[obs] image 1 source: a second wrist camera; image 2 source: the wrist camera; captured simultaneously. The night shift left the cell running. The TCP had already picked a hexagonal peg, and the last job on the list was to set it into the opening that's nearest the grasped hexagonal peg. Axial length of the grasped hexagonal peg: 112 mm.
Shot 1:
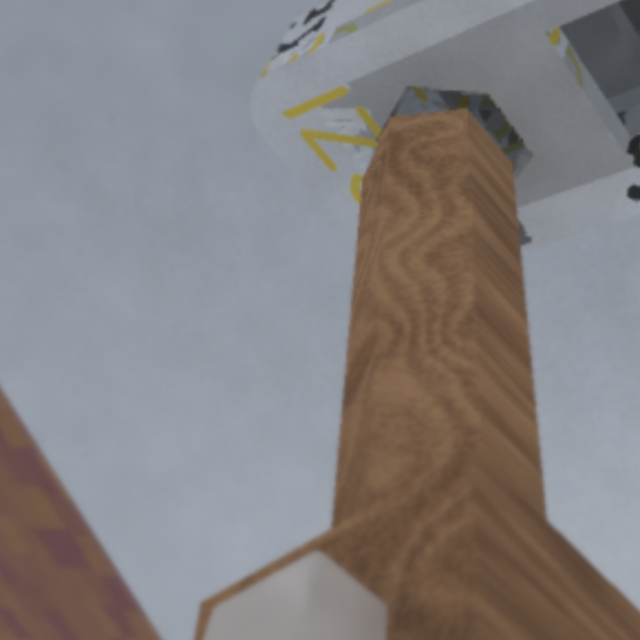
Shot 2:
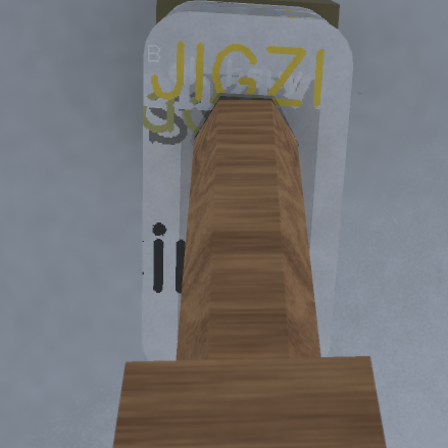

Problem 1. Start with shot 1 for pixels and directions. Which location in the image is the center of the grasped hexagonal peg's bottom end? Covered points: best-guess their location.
(437, 169)
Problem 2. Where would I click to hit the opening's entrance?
(453, 147)
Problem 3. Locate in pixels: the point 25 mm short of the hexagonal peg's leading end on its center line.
(437, 272)
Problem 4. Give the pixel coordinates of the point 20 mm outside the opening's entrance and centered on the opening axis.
(417, 244)
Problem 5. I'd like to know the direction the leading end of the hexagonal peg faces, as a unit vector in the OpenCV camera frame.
[-0.06, -0.59, 0.80]
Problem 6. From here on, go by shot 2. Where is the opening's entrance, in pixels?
(244, 141)
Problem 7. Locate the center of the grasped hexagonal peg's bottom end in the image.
(245, 139)
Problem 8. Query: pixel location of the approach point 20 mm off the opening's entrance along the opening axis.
(245, 164)
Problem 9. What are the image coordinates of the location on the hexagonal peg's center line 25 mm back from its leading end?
(246, 208)
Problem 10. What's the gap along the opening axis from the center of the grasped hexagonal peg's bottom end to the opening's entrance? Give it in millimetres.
4.2 mm
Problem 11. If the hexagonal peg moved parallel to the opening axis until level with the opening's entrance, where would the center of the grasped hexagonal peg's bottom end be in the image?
(245, 134)
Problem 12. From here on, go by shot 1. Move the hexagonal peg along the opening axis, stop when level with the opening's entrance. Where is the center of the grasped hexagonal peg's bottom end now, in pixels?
(444, 149)
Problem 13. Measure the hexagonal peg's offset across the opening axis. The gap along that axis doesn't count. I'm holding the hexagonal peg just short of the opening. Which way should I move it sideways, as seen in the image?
Right.
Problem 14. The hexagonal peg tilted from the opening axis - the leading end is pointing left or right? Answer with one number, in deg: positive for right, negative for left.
-10
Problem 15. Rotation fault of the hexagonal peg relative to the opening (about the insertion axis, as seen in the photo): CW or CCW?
CCW
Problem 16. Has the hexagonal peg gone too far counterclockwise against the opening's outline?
Yes
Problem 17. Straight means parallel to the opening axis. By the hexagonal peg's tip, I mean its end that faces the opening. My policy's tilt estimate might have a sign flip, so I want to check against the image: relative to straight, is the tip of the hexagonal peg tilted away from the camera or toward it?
The tip is tilted away from the camera.
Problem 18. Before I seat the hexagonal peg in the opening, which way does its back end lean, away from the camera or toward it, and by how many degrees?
Toward the camera, by 14 degrees.
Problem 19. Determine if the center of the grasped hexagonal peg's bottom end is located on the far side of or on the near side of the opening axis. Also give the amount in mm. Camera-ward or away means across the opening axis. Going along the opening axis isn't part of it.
1.1 mm to the far side
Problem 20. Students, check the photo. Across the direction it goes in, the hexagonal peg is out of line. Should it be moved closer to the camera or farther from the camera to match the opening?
Closer
